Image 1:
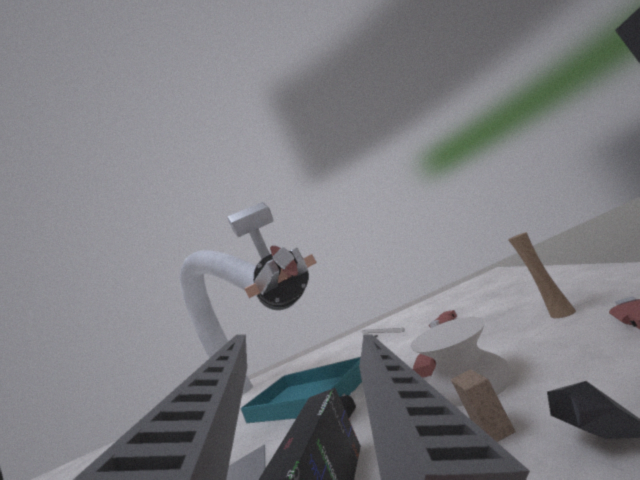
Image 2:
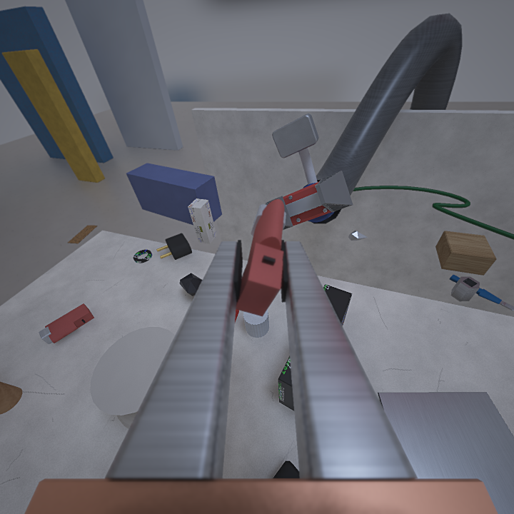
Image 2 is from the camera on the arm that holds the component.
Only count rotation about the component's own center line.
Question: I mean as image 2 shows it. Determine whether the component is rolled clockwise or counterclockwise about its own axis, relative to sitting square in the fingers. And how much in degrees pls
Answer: 17.3 deg clockwise
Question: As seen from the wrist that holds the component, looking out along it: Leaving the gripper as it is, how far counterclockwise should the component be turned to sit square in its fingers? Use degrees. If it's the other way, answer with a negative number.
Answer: +17.3
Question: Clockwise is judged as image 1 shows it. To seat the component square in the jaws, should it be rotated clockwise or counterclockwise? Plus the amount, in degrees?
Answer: 17.3 deg clockwise
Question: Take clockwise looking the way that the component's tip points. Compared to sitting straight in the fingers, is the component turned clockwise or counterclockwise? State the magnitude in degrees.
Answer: 17.3 deg clockwise
